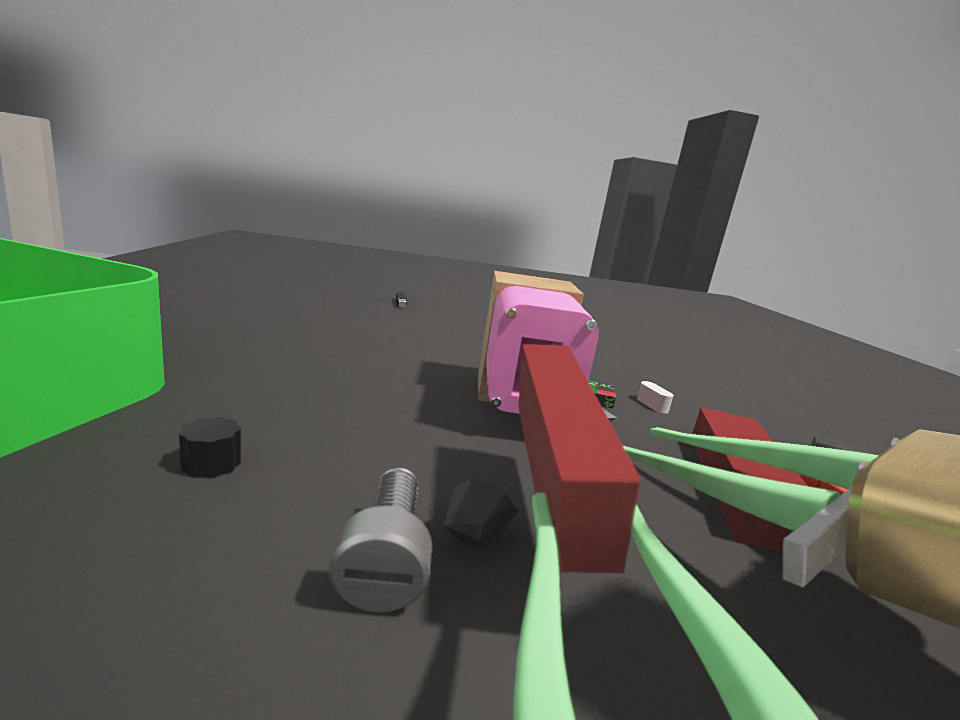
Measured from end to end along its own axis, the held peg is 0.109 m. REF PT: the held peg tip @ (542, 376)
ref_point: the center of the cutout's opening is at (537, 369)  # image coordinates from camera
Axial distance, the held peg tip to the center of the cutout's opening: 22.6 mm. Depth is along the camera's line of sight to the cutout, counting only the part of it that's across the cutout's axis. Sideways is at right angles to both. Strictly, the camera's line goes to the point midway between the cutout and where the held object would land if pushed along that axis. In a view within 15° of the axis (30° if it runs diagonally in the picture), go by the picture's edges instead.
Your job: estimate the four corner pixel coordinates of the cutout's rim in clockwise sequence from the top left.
(521, 336), (563, 342), (551, 400), (511, 395)
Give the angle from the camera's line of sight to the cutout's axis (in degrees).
20.7
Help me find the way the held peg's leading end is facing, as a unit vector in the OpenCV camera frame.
[-0.02, -0.36, 0.93]
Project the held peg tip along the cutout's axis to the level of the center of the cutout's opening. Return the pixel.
(537, 361)
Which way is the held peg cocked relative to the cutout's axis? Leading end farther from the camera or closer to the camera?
closer
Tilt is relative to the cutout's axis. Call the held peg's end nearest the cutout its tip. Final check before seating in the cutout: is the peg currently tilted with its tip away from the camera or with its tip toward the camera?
It is tilted with its tip 2.9° toward the camera.
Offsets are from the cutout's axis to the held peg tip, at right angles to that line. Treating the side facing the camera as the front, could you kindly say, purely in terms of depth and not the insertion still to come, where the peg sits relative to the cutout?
In front of it
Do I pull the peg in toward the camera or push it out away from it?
Push it out away from the camera, 4.2 mm.
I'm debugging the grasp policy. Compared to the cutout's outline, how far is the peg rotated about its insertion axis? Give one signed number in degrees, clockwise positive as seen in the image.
-6.3°
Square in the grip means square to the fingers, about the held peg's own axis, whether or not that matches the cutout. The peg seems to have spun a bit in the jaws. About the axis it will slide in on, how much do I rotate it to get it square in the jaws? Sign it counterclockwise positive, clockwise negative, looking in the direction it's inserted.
2.4°
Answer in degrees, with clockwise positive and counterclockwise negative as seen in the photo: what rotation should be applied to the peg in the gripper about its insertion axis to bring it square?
-2.4°
